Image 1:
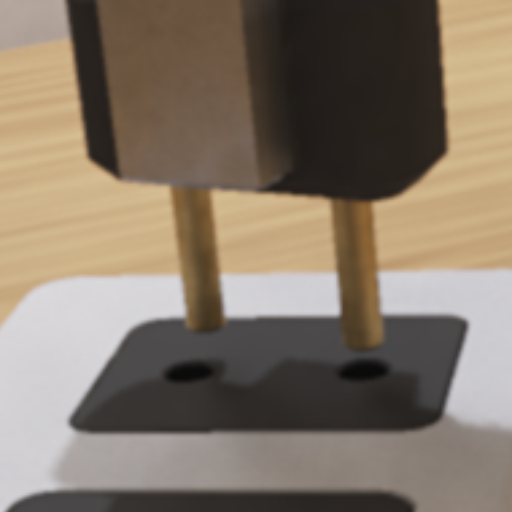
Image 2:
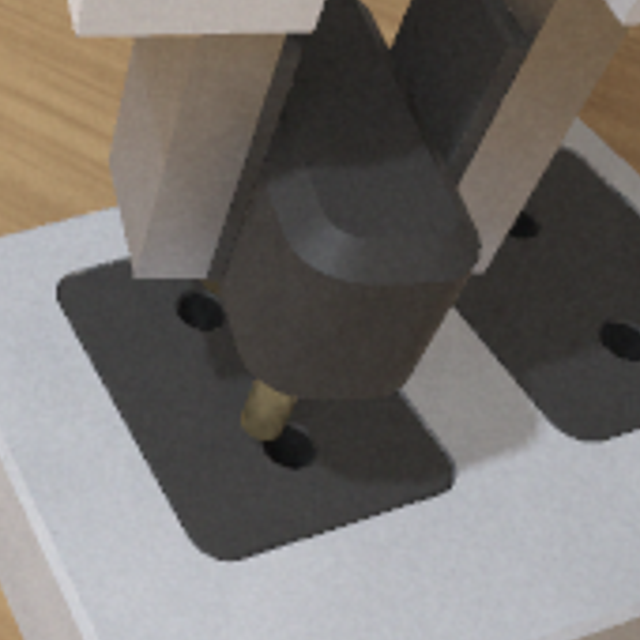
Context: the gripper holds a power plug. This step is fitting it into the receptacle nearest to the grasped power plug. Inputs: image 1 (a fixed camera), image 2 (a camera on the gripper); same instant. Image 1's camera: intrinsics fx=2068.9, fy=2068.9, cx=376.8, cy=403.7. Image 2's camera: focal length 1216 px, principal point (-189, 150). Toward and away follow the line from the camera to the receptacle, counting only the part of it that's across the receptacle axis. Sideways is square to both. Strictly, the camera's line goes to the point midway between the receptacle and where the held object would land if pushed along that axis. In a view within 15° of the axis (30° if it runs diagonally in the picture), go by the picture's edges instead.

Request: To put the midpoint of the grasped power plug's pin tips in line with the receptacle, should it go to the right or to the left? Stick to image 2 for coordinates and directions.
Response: right
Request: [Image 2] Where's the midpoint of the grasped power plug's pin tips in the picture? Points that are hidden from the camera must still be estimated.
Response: (239, 350)
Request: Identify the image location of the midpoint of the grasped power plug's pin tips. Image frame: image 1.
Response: (283, 336)
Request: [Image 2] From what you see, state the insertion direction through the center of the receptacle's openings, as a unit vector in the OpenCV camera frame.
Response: [0.03, 0.69, 0.72]
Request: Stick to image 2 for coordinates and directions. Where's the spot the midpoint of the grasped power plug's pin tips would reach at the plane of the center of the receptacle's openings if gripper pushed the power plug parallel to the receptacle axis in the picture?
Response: (232, 368)
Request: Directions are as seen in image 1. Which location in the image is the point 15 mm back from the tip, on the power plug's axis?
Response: (270, 202)
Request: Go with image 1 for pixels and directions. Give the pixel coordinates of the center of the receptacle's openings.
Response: (275, 370)
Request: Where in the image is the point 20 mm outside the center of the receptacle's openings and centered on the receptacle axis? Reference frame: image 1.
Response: (257, 192)
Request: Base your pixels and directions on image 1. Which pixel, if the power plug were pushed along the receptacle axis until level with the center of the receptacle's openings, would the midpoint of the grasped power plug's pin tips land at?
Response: (286, 367)
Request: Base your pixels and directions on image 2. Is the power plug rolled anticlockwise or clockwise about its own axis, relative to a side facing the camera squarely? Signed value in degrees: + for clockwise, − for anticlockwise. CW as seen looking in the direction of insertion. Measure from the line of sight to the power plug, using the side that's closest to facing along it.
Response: -30
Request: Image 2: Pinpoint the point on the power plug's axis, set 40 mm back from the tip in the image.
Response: (339, 94)
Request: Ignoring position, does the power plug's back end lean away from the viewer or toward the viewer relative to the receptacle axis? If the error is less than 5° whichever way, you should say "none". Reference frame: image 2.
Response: none
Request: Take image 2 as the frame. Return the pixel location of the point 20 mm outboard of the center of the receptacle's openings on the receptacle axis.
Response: (287, 265)
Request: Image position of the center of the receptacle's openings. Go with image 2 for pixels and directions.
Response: (243, 374)
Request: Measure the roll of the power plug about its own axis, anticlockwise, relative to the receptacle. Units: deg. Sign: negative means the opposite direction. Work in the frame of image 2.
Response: -17
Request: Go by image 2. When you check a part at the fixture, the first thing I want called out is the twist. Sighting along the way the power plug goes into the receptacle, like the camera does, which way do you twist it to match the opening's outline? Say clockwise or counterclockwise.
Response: counterclockwise
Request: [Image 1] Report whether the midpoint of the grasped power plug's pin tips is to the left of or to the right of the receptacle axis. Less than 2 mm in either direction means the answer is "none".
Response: none
